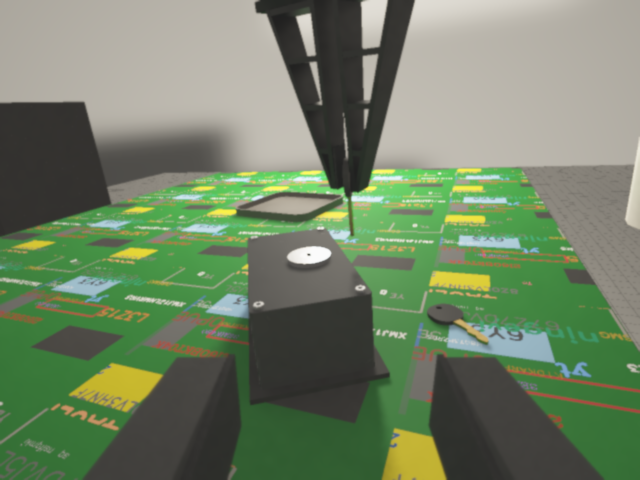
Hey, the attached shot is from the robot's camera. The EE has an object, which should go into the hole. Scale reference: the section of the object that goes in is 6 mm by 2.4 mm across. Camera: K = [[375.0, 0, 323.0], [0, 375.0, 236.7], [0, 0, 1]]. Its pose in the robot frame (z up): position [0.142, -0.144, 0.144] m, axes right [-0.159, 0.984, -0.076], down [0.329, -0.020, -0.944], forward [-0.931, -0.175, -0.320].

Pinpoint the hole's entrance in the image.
[308, 254]
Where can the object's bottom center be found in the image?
[352, 235]
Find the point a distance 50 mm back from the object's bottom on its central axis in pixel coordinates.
[346, 160]
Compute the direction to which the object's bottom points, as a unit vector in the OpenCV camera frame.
[0.10, 0.91, 0.41]
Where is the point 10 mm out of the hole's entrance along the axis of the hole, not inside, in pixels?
[307, 240]
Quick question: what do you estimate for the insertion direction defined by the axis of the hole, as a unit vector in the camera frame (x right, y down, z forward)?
[0.08, 0.94, 0.32]
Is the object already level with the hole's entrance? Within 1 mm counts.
No
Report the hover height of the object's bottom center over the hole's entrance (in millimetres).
11.2 mm
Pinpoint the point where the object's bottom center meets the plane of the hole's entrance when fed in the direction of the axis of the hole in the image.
[353, 251]
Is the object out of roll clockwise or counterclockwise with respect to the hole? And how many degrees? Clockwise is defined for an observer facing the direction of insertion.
Hard to tell from this view: somewhere between 42 degrees clockwise and 9 degrees counterclockwise. A closer look or another angle would help.
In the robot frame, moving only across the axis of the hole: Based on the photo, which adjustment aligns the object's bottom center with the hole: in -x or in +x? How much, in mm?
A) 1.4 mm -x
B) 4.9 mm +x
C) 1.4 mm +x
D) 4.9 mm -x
B
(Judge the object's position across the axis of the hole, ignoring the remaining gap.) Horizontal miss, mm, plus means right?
29.7 mm
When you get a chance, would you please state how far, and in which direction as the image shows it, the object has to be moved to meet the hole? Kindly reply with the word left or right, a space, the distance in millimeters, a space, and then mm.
left 29.7 mm
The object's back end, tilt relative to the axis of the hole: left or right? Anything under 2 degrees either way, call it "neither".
neither
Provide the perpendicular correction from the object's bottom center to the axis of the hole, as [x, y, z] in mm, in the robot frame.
[4.9, -29.3, 0.0]
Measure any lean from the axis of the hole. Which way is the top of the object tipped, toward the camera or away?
toward
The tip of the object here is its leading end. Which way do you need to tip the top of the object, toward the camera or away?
away
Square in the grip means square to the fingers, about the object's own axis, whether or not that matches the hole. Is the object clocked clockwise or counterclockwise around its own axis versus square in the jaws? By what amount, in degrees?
Can't tell exactly from this view: somewhere between 23 degrees counterclockwise and 74 degrees counterclockwise. I'd look again from closer, or from another side.
